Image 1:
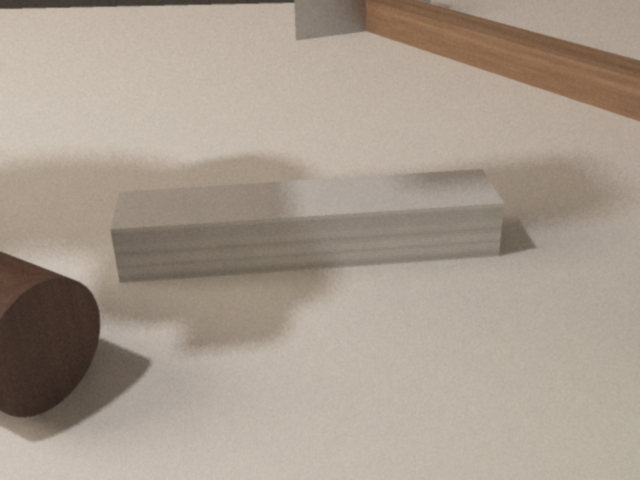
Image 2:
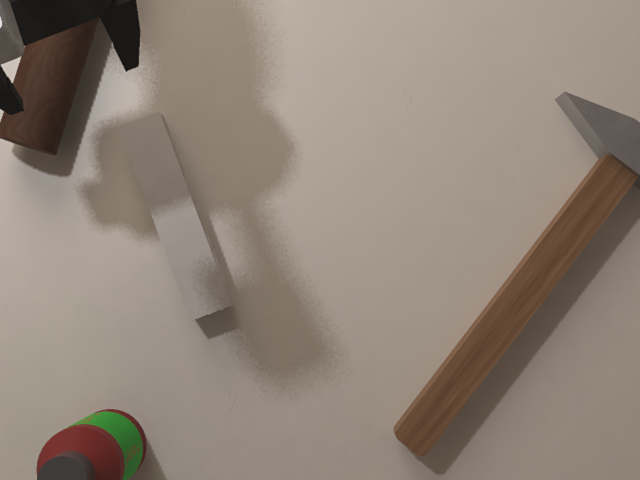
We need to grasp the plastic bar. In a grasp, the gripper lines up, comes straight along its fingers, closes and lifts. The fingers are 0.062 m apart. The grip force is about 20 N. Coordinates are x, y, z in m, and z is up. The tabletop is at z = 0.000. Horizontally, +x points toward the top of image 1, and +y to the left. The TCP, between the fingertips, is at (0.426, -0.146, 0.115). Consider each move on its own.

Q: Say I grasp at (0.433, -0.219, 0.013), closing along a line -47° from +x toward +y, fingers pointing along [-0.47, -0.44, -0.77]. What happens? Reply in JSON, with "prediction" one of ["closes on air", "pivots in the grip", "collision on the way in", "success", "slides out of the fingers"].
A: {"prediction": "collision on the way in"}

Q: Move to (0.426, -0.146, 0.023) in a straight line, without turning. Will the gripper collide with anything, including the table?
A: Yes.

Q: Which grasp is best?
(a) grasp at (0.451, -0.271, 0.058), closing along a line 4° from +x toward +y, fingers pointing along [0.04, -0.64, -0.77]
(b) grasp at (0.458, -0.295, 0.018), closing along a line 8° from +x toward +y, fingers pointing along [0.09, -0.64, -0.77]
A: (b)

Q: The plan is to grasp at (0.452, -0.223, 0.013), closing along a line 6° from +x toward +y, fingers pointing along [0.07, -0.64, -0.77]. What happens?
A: It's held firmly, and lifts cleanly.

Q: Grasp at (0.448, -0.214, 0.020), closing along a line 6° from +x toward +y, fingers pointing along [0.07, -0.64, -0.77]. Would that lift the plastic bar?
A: Yes.

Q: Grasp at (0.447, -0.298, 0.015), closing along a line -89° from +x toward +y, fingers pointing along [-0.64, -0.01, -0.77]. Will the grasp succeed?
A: No.

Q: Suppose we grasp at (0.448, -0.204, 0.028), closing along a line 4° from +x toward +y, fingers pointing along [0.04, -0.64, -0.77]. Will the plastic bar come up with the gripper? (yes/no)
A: no
